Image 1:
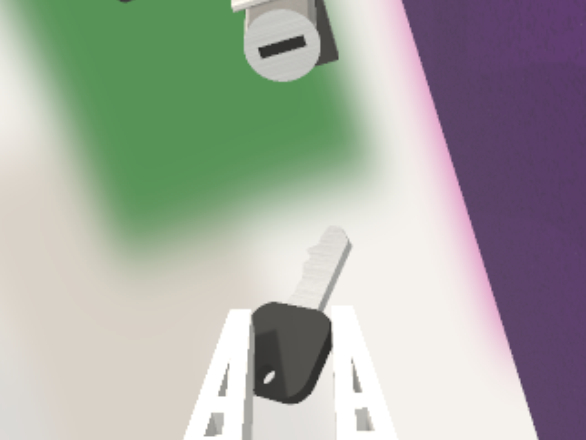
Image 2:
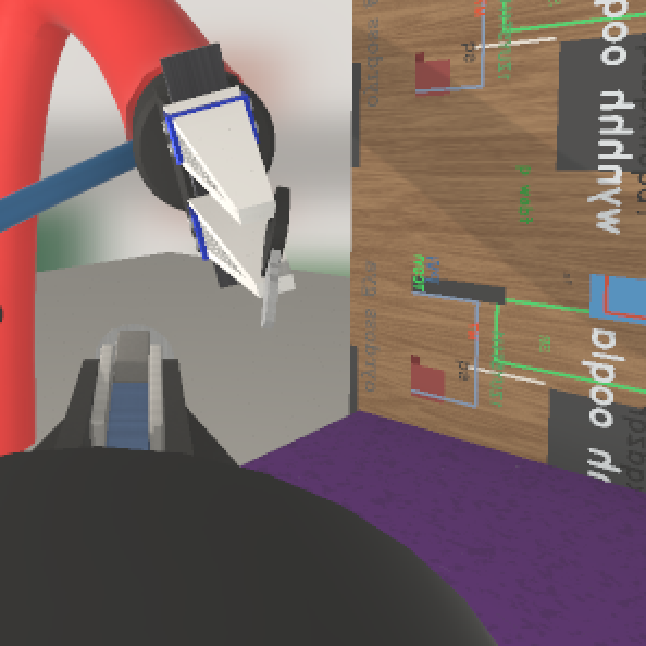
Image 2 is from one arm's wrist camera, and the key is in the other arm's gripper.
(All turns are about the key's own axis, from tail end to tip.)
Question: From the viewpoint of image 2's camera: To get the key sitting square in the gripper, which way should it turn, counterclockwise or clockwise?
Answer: Counterclockwise
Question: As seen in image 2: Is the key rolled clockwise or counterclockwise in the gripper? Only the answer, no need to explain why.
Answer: Clockwise
